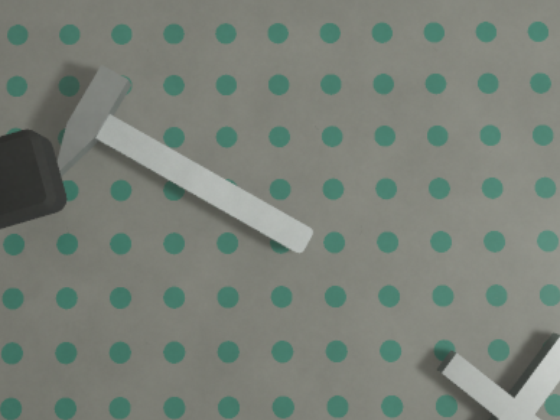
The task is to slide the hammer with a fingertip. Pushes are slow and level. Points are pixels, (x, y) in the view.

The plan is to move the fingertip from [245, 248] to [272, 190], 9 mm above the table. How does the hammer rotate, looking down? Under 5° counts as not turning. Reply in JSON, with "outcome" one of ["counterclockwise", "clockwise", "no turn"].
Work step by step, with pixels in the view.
In the view, it goes mostly up.
The center of mass is at [105, 123].
The push's line passes right of the center of mass.
Pushing up, right of the center of mass, turns it counterclockwise.
Answer: {"outcome": "counterclockwise"}
